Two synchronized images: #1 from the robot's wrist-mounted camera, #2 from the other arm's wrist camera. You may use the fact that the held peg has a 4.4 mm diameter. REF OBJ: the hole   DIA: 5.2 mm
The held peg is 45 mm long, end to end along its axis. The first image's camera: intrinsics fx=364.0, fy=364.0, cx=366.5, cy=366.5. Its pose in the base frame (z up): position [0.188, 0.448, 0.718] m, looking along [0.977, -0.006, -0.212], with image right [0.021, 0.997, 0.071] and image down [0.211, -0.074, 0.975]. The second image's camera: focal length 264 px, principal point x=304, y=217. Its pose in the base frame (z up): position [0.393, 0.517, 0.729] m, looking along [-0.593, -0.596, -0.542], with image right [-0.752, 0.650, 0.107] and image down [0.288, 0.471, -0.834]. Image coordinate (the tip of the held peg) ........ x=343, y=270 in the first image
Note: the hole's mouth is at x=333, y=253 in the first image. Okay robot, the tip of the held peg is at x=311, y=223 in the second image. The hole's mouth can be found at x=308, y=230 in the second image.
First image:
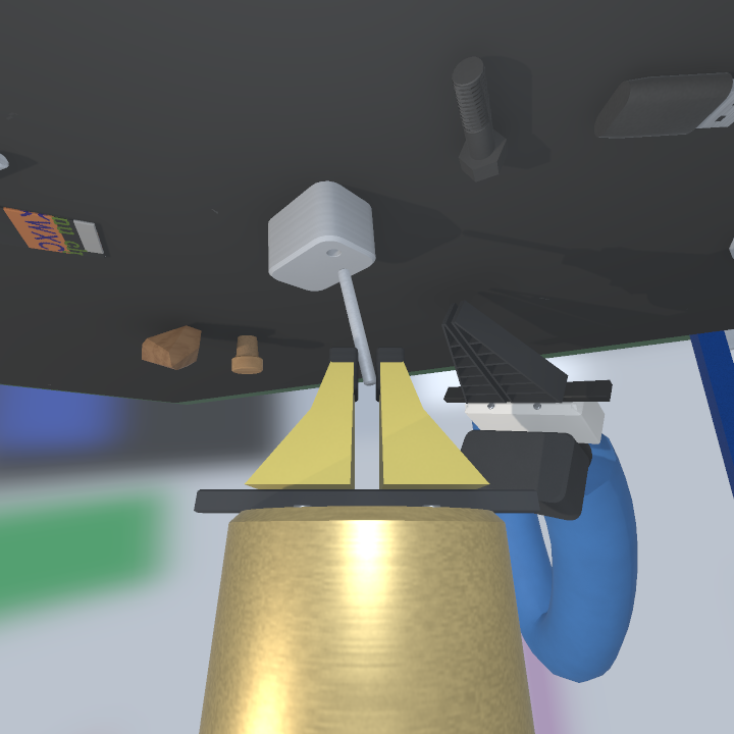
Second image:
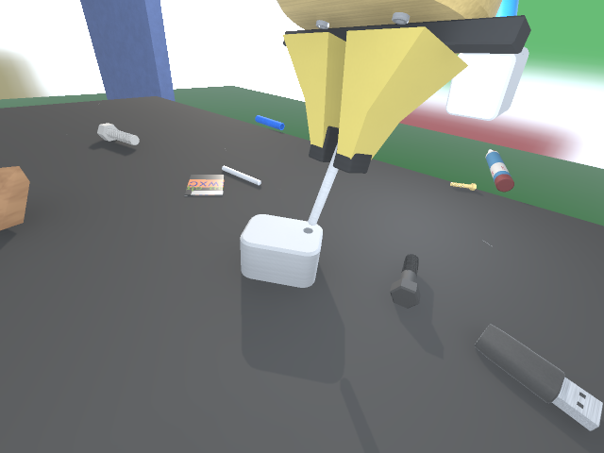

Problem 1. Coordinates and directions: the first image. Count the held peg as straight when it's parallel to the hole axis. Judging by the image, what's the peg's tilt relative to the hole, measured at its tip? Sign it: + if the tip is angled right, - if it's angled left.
-9°
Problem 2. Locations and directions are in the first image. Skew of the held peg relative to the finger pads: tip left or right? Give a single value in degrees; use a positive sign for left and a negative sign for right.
13
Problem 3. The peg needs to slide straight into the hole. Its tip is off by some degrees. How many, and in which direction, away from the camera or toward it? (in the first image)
6 degrees, away from the camera.
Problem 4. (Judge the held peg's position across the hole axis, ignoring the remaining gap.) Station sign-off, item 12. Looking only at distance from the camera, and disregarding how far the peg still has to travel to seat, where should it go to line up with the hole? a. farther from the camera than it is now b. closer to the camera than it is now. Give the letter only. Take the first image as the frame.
b
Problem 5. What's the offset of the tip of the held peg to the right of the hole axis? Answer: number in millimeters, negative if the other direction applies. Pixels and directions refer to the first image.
3.1
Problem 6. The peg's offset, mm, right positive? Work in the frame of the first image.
3.1 mm
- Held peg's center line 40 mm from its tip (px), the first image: x=367, y=371
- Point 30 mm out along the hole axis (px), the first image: x=338, y=330
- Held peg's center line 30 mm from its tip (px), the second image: x=331, y=172
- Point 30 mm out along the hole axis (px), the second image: x=315, y=178
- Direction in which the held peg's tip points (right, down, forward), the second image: [-0.28, 0.77, 0.57]
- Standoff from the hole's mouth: 6.7 mm
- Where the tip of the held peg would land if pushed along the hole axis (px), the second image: x=310, y=234
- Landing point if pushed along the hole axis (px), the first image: x=342, y=254
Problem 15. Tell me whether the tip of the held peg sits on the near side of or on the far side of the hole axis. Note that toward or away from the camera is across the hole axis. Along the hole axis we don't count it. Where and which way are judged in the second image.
Near side
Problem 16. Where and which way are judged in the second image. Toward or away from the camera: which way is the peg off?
Toward the camera
